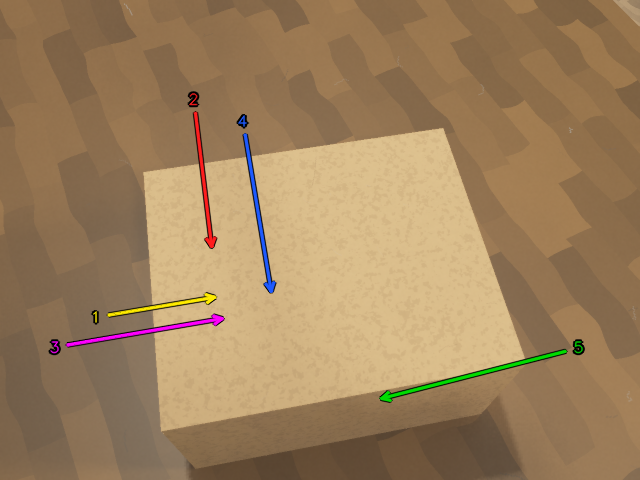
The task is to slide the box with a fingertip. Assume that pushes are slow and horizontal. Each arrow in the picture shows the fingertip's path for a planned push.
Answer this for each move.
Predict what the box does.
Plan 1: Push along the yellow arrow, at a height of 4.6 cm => It slides along with almost no turn.
